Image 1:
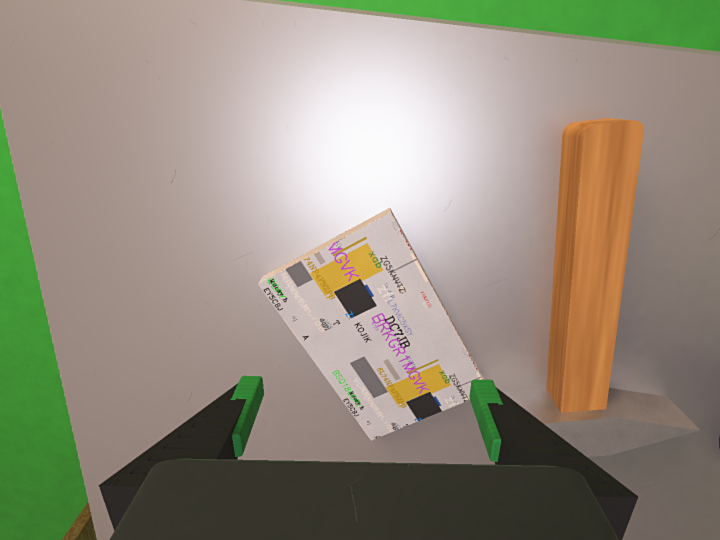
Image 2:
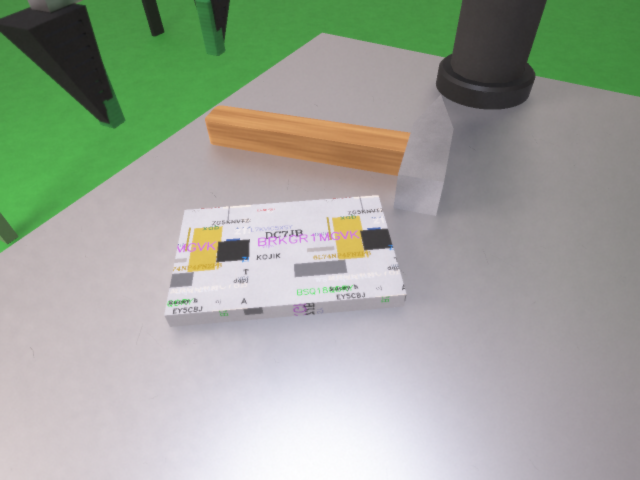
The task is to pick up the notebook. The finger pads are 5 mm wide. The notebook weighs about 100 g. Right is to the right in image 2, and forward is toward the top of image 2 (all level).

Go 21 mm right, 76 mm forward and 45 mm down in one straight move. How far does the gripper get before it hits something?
All the way
